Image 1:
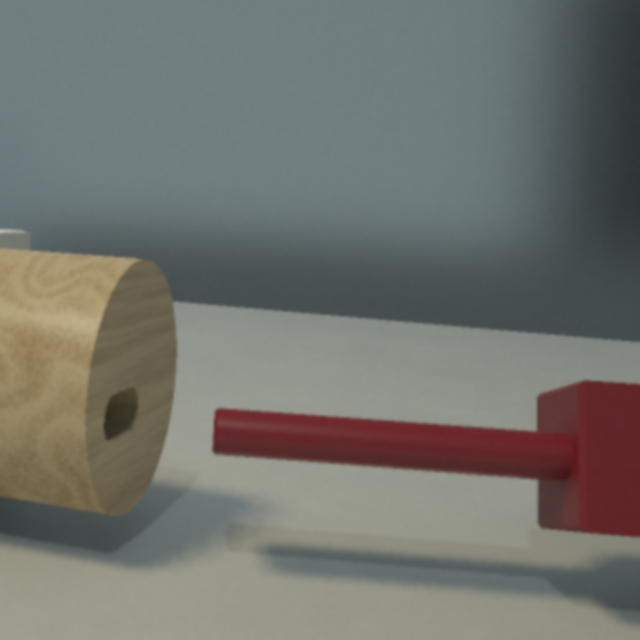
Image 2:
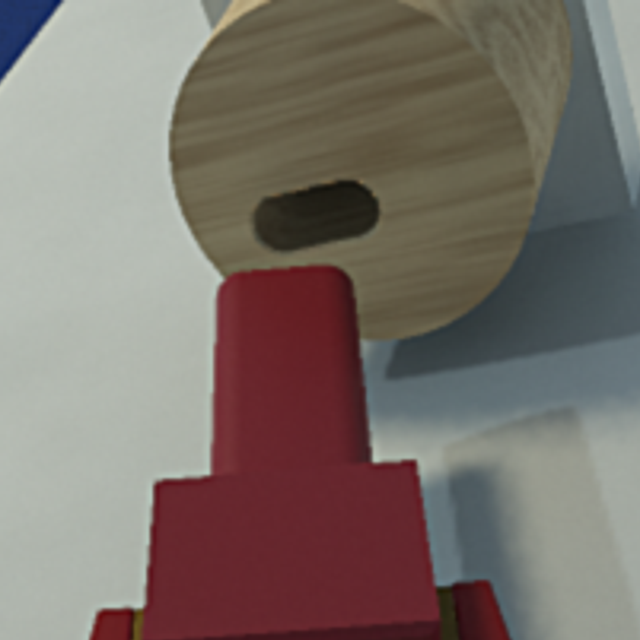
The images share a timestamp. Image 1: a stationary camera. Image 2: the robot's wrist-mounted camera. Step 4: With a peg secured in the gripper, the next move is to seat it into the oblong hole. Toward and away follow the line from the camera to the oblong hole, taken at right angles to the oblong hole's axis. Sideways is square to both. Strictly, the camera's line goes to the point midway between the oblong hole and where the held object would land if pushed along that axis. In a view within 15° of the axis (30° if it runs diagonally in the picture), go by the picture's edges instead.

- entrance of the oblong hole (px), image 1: [123, 413]
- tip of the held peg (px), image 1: [213, 431]
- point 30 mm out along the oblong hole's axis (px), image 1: [261, 432]
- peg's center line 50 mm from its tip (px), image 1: [462, 450]
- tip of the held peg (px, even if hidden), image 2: [285, 294]
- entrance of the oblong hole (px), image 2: [314, 218]
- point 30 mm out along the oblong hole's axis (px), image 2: [264, 324]
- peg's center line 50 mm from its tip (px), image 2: [292, 482]
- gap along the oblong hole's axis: 20.0 mm
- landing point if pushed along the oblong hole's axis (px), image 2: [317, 225]
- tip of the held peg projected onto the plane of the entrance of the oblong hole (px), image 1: [122, 419]
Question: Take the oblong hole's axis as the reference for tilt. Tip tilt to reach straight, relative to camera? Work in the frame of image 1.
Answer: 16° away from the camera.
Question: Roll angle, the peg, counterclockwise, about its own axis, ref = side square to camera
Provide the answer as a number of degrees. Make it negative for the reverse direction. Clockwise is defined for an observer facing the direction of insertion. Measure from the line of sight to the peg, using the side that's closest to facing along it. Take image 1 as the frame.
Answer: -3
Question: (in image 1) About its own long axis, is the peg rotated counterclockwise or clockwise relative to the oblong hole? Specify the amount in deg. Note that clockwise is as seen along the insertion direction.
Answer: clockwise, 15°
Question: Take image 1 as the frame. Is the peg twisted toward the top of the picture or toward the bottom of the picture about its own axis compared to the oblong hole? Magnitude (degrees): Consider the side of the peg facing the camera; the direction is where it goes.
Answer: up, 15°
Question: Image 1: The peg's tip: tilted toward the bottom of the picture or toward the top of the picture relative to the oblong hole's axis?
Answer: down
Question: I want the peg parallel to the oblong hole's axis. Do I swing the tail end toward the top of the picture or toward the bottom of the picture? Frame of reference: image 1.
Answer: down
